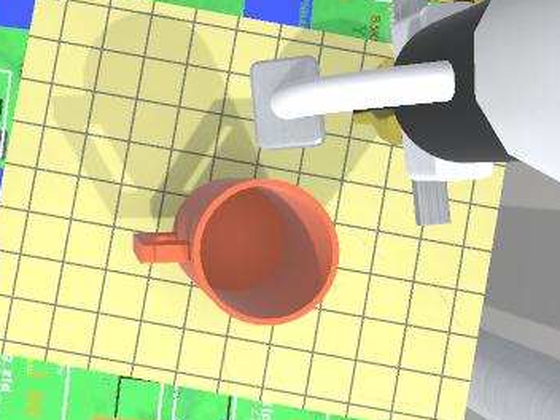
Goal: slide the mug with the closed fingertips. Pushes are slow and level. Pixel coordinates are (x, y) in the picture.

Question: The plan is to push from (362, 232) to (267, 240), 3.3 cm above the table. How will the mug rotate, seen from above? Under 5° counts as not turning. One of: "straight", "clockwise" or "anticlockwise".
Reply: straight
